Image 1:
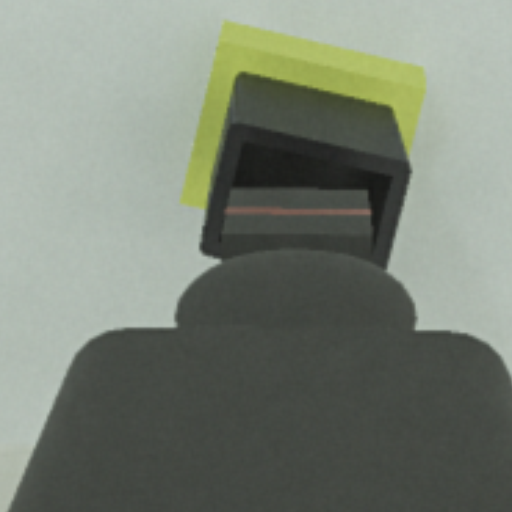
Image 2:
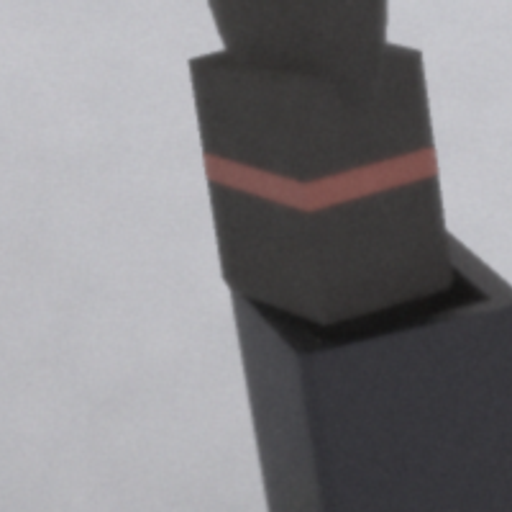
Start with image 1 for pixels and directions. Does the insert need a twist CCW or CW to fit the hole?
It needs a 14° twist CW.

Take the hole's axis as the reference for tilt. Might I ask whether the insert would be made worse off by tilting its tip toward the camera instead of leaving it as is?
No

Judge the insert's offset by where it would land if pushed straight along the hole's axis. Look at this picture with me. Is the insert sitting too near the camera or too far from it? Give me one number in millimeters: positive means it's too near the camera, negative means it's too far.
-1.6 mm
